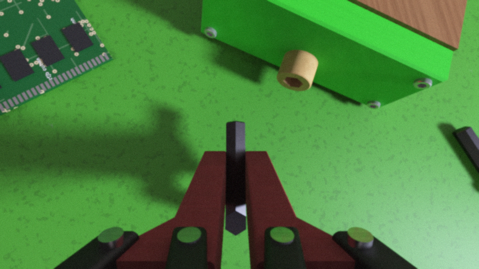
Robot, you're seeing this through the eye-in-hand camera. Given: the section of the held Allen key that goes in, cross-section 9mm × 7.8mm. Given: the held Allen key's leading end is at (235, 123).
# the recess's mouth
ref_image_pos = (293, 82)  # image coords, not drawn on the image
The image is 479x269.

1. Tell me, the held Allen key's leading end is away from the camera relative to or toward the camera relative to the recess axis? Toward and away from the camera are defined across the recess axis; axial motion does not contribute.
Toward

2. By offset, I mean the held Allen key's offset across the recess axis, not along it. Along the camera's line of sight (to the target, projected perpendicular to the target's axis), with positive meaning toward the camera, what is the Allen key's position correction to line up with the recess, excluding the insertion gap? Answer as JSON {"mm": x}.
{"mm": -5.8}

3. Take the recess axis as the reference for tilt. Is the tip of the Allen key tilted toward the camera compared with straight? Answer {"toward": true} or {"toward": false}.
{"toward": true}

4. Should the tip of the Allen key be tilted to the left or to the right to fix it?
The tip should be tilted to the right.

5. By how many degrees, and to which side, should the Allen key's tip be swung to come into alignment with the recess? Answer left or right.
20.5 degrees, right

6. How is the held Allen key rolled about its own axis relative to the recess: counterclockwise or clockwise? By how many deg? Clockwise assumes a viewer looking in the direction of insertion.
Counterclockwise, 9.7°

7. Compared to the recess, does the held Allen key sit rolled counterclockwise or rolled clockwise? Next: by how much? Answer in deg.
Counterclockwise, 9.7°

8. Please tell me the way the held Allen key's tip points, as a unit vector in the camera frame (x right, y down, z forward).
[0.00, -0.98, 0.19]

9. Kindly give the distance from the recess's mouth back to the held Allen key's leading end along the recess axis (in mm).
29.5 mm

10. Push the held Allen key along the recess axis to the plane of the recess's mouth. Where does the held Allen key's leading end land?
(258, 63)
